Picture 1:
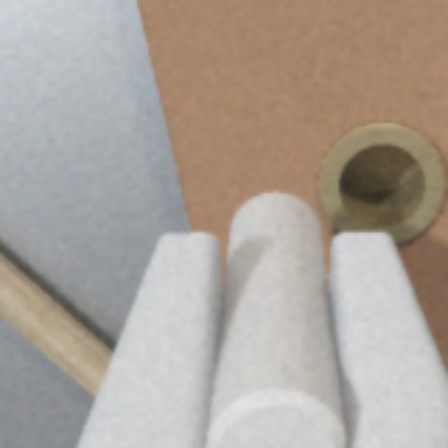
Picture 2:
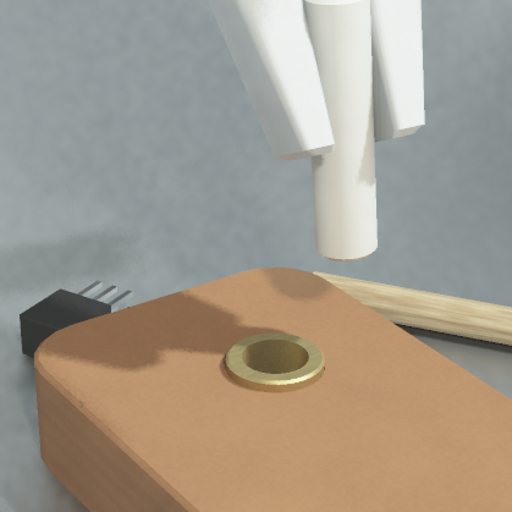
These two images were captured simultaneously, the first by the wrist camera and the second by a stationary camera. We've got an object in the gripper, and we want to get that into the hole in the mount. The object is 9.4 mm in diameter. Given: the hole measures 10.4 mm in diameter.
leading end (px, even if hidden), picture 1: x=275, y=232
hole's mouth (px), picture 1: x=382, y=186
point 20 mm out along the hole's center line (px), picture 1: x=393, y=242
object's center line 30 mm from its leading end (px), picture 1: x=276, y=376
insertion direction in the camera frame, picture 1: [0.05, -0.33, 0.94]
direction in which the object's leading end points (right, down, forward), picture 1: [0.00, -0.37, 0.93]
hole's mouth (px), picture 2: x=275, y=356
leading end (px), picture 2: x=346, y=250
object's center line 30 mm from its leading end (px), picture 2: x=338, y=61
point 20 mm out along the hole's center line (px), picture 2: x=276, y=239
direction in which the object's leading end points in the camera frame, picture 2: [0.07, 0.89, 0.45]
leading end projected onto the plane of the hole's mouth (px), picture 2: x=343, y=339
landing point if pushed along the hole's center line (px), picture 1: x=281, y=190
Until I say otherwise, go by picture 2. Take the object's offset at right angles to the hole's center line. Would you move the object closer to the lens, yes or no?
Yes
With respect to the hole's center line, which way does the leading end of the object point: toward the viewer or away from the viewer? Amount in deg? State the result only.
toward, 1°
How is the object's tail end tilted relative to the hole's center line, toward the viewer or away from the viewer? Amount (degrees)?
away, 1°
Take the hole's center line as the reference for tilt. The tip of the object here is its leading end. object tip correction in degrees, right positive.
-4
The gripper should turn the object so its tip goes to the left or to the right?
So the tip goes to the left.
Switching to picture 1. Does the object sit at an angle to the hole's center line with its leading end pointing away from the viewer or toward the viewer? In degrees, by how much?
toward, 3°
